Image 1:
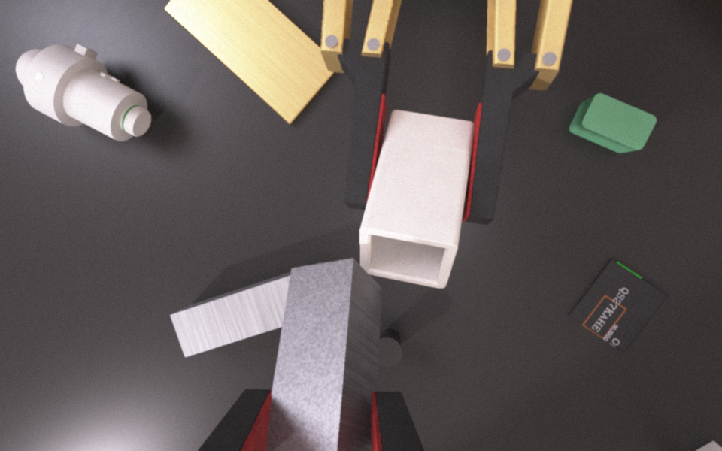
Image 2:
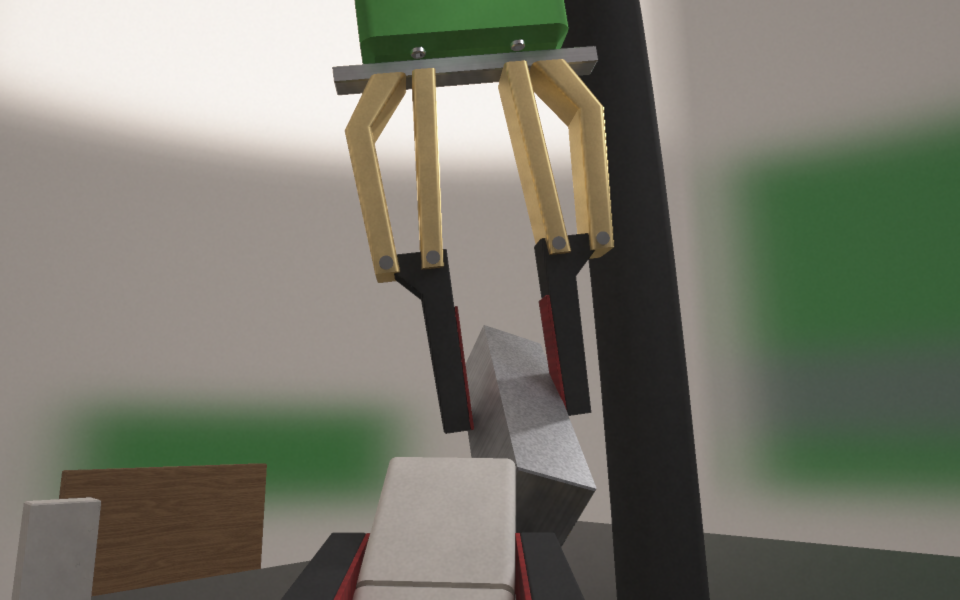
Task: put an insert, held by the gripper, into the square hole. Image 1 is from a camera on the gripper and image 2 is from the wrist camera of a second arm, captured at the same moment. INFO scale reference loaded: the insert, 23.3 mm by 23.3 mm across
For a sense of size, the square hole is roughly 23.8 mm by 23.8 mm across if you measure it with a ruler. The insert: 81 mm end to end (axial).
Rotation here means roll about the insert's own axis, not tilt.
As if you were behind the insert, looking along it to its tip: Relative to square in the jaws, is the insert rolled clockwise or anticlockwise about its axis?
anticlockwise
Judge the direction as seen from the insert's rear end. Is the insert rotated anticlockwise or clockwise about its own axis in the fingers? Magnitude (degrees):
anticlockwise, 26°
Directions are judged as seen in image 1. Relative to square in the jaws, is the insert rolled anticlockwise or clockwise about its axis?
anticlockwise
